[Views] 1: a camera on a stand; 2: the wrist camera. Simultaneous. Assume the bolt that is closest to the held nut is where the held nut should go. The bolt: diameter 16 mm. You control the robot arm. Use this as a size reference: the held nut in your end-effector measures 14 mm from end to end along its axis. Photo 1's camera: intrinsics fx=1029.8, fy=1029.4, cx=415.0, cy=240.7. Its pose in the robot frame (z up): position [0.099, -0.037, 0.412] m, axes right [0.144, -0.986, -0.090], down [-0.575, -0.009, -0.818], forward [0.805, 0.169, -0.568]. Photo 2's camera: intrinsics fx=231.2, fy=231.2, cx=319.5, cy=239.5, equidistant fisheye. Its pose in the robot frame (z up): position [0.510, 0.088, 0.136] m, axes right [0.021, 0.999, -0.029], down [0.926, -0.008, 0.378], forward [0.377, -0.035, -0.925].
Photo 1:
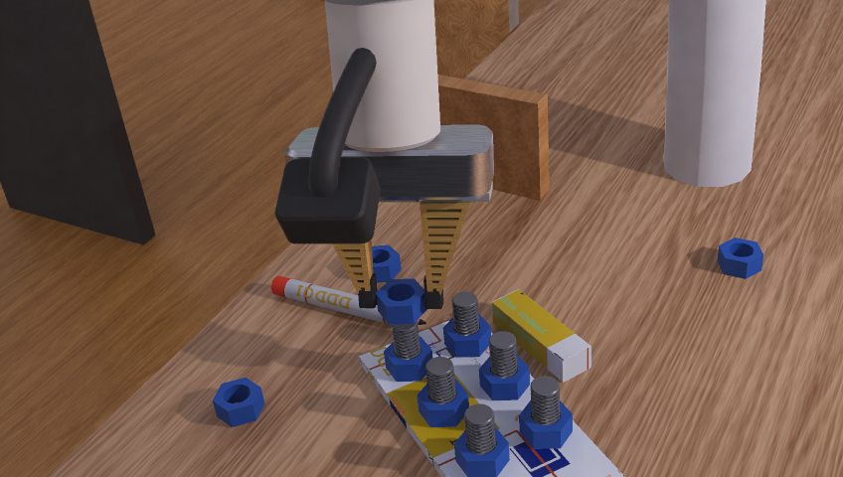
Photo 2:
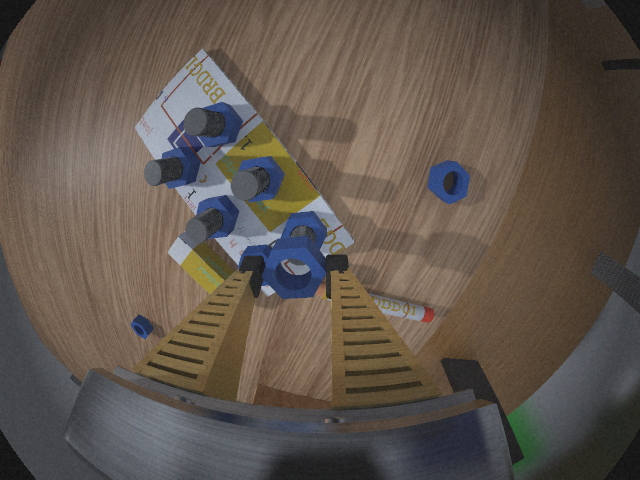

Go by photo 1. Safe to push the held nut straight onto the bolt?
Yes. It's lined up and straight, so guide it straight on.
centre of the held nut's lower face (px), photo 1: (402, 310)
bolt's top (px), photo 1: (404, 322)
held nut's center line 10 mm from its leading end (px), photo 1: (401, 297)
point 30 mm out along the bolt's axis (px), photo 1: (399, 282)
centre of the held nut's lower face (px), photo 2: (296, 260)
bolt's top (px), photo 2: (298, 253)
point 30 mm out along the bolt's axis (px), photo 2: (290, 284)
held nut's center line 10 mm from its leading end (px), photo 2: (294, 271)
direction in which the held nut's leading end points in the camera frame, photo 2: [0.03, -0.38, 0.93]
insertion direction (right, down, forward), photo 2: [0.03, -0.38, 0.93]
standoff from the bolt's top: 0.009 m
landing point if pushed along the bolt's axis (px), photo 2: (298, 253)
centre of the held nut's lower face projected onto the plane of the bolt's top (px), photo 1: (404, 322)
